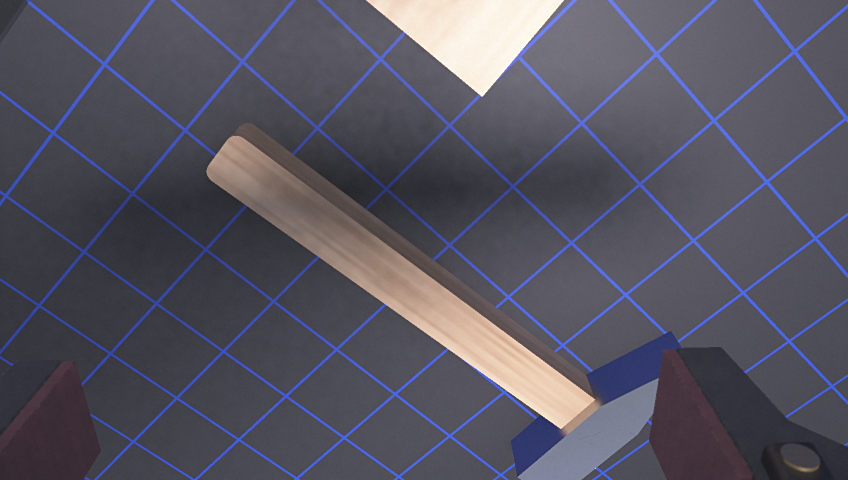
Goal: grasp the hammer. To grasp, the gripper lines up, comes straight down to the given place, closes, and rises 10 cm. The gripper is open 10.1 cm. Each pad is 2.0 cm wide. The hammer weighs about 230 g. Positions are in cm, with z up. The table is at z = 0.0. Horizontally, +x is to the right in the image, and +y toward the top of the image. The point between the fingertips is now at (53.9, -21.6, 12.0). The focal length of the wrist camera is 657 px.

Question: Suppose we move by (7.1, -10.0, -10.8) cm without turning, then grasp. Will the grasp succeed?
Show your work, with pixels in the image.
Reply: Open fingertips: (450, 432) and (708, 427)
Their height above the table: 1.2 cm
Way in: clear.
The fingers overlap it by 0.8 cm from their tips.
Width at the pads: 4.1 cm
Once gripped, the pads press on it about 30° from head-on.
Weight: about 230 g
Center of mass: (569, 408), 0.9 cm horizontally from the middle of where it's gripped
The pads can hold that.
Answer: Yes
